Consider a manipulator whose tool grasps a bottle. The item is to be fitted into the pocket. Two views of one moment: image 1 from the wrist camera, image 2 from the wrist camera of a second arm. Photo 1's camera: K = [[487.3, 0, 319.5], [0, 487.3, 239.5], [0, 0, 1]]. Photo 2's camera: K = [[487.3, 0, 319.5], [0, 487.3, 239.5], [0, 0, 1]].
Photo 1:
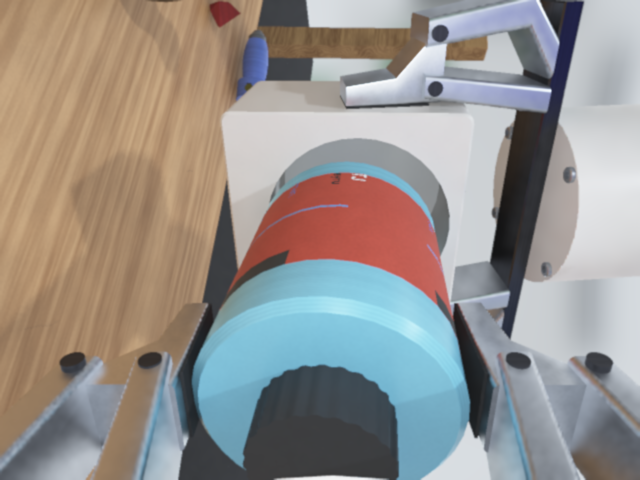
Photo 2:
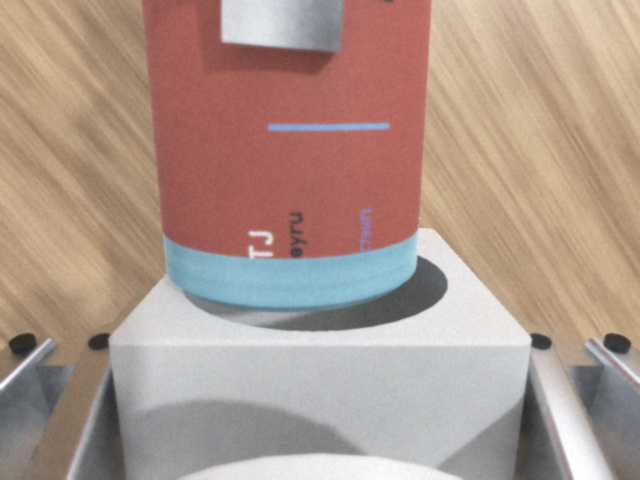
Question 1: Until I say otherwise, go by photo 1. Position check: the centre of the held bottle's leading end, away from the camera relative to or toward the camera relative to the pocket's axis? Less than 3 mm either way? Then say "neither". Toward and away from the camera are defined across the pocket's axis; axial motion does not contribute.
away
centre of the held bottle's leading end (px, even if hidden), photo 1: x=347, y=241
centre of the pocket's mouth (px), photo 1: x=356, y=226
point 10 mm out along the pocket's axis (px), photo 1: x=355, y=241
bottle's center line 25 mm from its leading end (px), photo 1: x=342, y=282
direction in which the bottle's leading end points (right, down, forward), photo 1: [0.11, -0.48, 0.87]
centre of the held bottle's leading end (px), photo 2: x=293, y=265
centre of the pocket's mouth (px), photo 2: x=315, y=273
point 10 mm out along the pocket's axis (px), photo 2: x=315, y=231
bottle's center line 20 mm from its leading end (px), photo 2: x=291, y=182
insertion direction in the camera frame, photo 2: [0.00, 0.96, 0.27]
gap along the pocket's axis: 0.07 cm
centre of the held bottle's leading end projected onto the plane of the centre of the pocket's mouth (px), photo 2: x=293, y=268
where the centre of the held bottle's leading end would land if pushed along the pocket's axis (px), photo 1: x=347, y=239
